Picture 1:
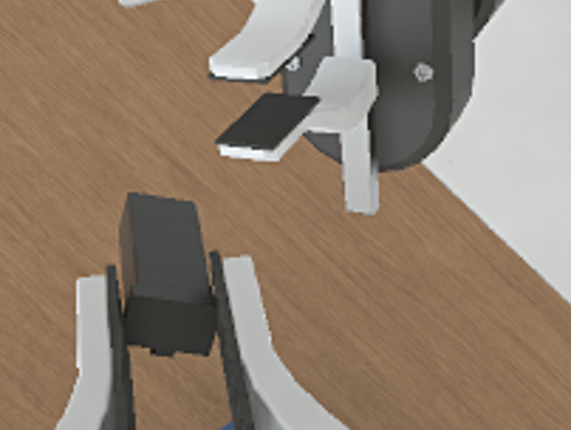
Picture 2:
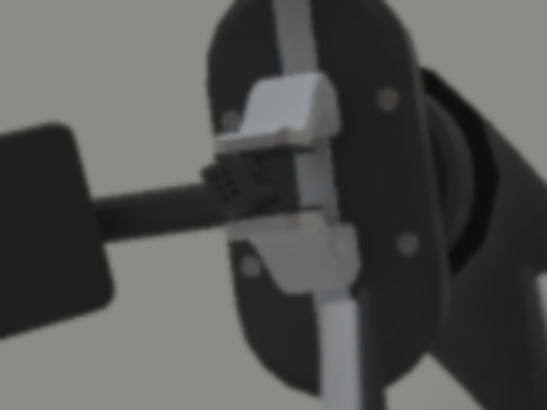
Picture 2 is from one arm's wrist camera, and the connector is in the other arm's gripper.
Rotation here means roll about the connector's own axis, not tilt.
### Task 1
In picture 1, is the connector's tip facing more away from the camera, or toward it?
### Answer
away
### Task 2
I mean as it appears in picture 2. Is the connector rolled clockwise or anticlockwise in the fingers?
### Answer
anticlockwise
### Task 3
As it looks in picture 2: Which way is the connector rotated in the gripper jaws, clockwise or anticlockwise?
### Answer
anticlockwise
